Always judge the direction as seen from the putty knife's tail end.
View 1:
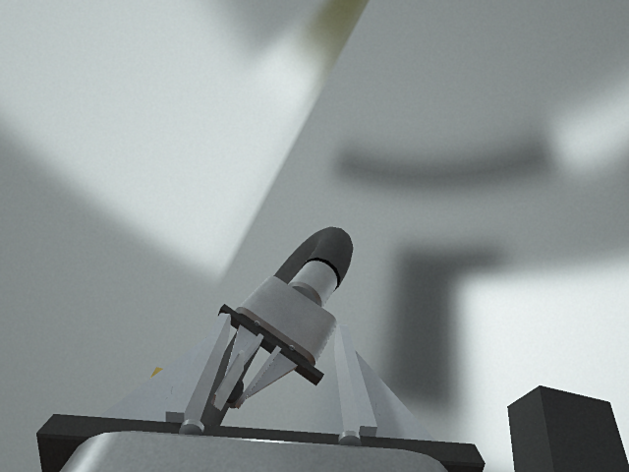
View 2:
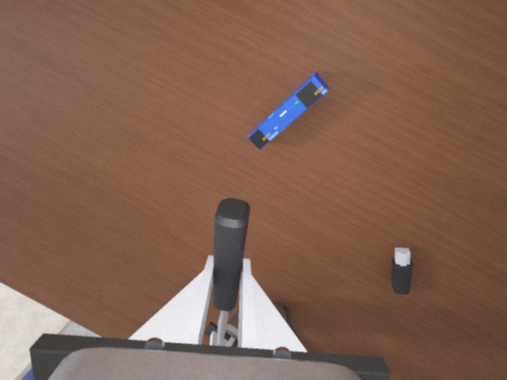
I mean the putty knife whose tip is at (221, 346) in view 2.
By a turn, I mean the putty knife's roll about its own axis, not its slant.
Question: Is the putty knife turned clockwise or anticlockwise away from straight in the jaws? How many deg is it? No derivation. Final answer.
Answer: 7° clockwise

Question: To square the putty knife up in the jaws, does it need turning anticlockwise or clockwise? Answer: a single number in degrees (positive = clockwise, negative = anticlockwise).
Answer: -7
